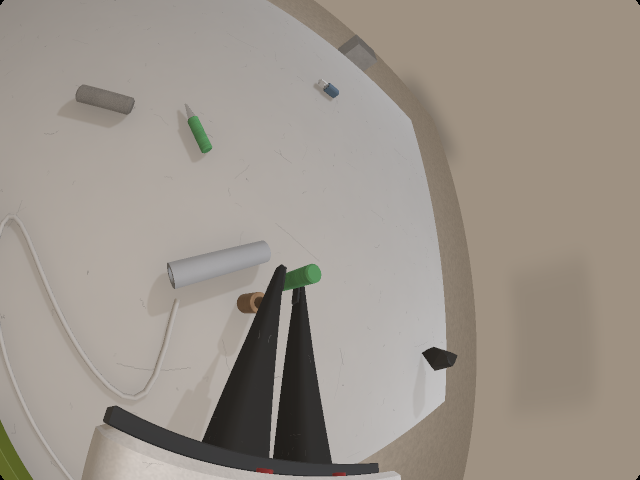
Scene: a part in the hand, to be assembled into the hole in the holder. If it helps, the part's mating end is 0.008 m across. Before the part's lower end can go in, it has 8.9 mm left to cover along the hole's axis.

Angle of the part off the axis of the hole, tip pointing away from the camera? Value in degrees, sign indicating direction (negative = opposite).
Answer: 4
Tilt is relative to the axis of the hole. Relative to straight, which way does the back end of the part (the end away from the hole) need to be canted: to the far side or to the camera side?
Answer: Far side
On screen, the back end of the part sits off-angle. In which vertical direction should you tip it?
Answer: Down
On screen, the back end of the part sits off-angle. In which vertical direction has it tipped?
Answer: Up
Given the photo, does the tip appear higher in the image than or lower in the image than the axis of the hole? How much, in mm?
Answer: Higher, 10 mm
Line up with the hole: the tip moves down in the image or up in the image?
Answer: Down
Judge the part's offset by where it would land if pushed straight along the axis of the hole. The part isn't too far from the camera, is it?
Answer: Yes, it is.
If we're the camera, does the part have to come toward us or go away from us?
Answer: toward us
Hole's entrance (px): (259,302)
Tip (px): (267,287)
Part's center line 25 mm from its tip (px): (285,282)
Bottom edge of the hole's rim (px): (260,309)
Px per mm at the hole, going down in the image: 1.4
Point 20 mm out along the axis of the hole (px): (274,301)
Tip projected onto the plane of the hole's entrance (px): (261,288)
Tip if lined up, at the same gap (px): (265,302)
